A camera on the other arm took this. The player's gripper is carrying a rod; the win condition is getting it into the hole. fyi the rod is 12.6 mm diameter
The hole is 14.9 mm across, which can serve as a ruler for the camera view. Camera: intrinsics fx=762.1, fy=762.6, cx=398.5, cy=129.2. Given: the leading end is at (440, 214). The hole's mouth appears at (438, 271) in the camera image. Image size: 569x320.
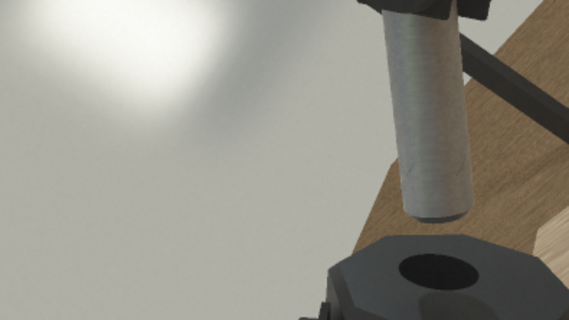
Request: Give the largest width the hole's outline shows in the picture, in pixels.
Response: 81
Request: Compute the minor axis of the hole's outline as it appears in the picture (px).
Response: 35
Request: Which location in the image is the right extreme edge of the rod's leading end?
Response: (466, 212)
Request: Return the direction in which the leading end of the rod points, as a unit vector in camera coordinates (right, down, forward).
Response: [0.11, 0.97, 0.21]
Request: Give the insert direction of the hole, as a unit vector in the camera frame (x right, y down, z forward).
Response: [-0.09, 0.96, 0.26]
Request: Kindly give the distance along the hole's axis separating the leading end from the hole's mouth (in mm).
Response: 12
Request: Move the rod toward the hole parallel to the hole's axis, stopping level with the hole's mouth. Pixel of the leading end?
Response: (433, 274)
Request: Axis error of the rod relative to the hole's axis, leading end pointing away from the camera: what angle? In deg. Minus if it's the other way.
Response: -2
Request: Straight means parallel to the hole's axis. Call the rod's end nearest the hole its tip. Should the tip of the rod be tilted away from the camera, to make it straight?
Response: Yes
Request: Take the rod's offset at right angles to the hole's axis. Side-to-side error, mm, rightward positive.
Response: -1 mm
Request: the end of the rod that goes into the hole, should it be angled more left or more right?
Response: left
